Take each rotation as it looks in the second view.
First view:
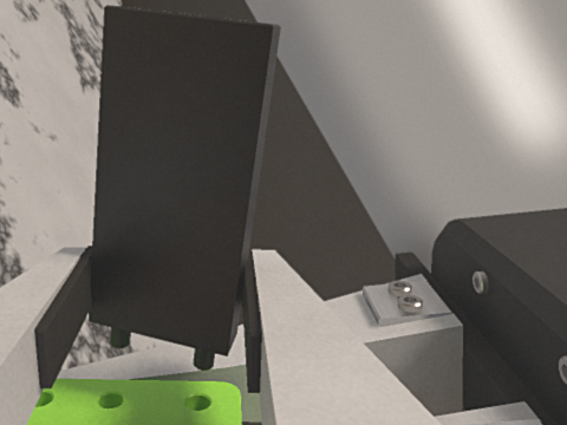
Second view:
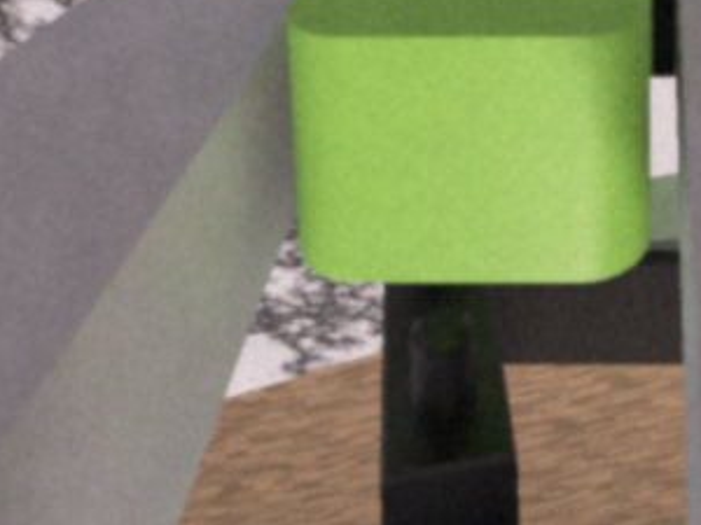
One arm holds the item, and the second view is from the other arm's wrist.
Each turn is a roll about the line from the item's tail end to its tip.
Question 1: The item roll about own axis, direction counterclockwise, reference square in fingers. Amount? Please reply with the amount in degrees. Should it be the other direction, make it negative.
+13
